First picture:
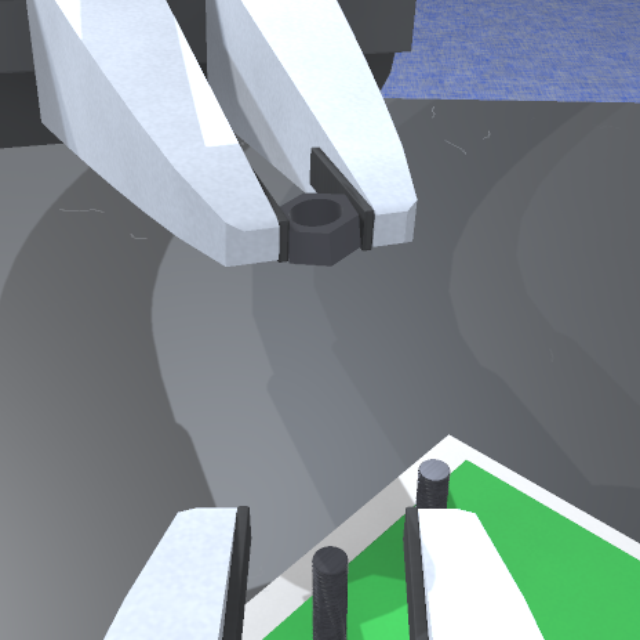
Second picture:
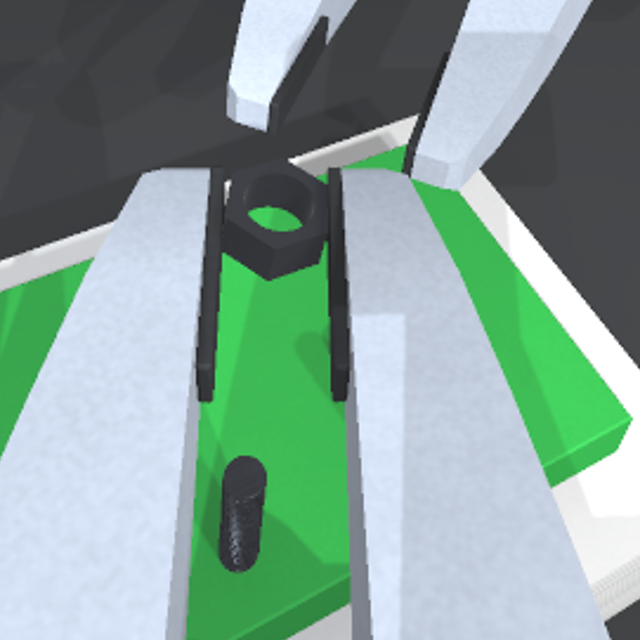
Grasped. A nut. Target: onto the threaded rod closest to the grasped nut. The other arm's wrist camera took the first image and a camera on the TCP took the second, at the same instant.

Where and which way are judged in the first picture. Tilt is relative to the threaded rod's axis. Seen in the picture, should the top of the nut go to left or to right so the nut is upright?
right

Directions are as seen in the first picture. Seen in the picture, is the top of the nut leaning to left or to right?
left

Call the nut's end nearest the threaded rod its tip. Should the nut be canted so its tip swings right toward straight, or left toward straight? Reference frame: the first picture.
Left

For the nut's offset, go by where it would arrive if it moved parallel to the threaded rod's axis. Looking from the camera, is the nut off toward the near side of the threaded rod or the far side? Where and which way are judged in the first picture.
Far side

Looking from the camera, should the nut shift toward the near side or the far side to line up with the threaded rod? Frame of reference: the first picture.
Near side

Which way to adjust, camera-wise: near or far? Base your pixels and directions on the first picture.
Near.

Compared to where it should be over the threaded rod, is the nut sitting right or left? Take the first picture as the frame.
left

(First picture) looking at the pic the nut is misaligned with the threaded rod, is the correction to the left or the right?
to the right
